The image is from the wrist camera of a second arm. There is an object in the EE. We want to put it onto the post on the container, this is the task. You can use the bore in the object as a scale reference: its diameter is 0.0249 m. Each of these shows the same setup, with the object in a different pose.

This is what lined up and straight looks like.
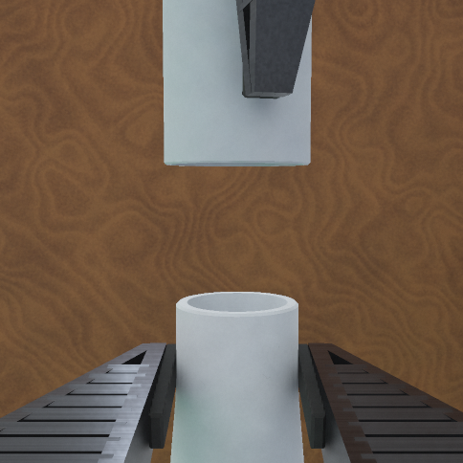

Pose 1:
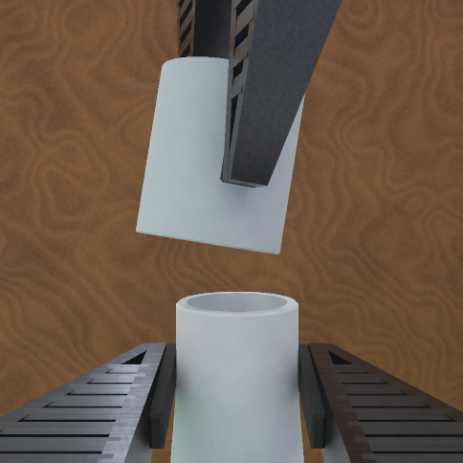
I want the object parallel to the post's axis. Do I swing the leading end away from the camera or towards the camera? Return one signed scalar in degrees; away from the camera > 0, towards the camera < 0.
5
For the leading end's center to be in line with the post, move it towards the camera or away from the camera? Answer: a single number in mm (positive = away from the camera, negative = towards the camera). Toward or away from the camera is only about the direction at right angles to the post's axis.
0.9
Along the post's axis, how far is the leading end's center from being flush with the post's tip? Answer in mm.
11.3 mm

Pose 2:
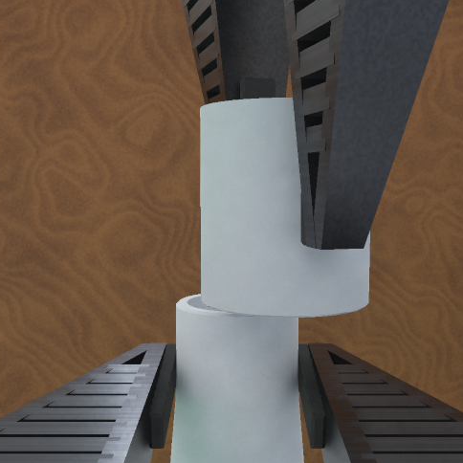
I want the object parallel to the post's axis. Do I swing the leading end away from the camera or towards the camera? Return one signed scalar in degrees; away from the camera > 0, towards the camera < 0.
0
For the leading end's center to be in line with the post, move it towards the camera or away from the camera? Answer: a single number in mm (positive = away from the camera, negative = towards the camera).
16.8
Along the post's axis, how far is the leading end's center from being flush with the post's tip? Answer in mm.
3.4 mm

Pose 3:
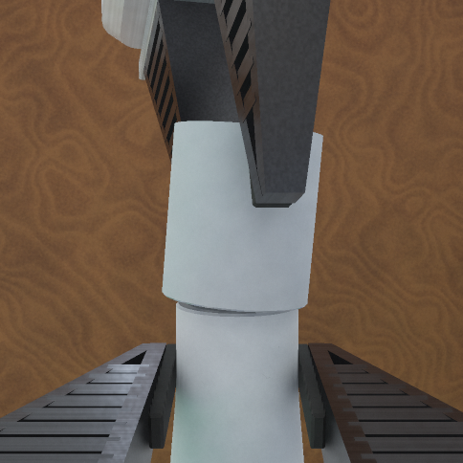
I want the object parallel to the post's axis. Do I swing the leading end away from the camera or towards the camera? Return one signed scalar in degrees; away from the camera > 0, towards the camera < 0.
0
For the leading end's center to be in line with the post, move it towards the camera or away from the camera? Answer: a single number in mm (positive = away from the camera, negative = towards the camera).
2.2
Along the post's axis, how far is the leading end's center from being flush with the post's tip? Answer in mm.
1.3 mm

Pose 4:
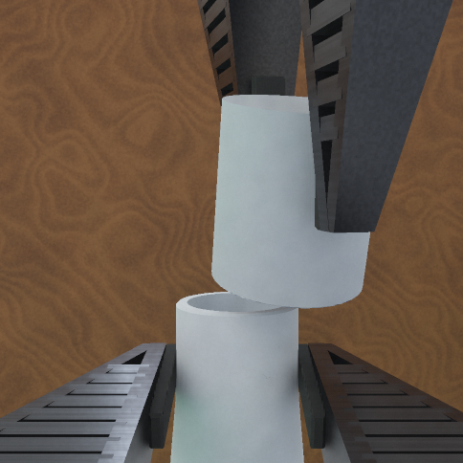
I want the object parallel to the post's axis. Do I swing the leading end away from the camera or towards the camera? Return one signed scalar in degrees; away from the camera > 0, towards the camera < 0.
-13
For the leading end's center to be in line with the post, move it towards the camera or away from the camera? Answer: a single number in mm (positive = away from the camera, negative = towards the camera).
5.6
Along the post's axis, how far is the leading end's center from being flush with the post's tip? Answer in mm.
5.5 mm

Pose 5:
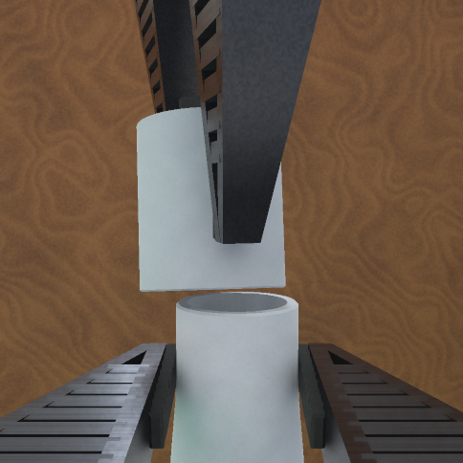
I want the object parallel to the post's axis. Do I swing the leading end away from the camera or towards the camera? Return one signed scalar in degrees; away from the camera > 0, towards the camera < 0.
9
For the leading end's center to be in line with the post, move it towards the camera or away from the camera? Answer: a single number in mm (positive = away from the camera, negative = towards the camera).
1.9
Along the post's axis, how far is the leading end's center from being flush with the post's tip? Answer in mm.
2.7 mm

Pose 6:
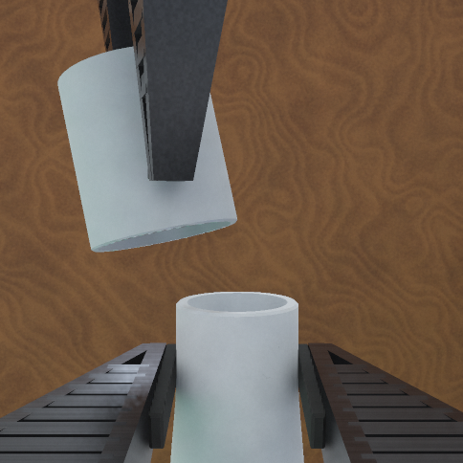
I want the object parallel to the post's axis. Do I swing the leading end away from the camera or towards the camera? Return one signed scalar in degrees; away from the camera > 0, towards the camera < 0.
9
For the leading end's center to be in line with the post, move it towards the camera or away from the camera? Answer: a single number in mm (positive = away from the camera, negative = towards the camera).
2.5
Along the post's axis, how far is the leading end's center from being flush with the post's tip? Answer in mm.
12.8 mm

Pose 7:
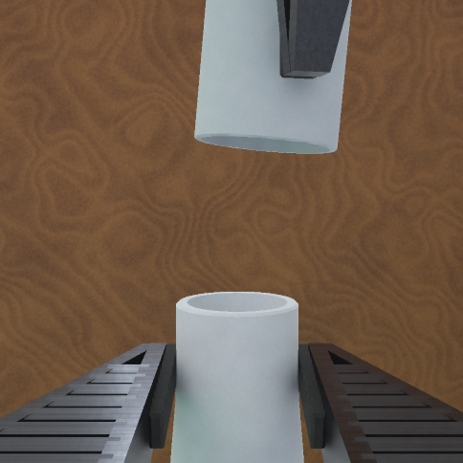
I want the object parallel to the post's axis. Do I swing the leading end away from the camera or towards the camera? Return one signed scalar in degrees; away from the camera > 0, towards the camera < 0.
2
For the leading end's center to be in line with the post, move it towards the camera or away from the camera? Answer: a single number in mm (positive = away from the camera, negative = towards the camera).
-2.7
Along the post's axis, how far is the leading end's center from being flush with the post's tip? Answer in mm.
30.0 mm
